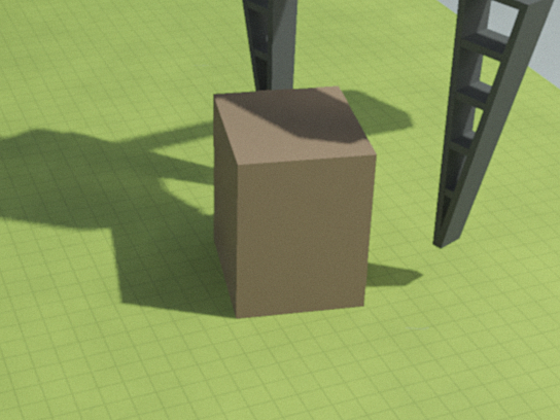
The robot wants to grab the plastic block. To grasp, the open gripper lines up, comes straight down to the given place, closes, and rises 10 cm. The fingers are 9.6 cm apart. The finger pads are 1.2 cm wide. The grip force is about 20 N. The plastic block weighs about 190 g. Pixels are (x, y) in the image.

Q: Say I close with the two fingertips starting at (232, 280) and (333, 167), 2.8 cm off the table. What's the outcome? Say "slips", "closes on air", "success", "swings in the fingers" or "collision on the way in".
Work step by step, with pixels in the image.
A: Way in: clear.
The fingers overlap it by 4.1 cm from their tips.
Width at the pads: 7.8 cm
Once gripped, the pads press on it head-on.
Weight: about 190 g
Center of mass: (288, 199), 0.2 cm horizontally from the middle of where it's gripped
The pads can hold that.
Answer: success
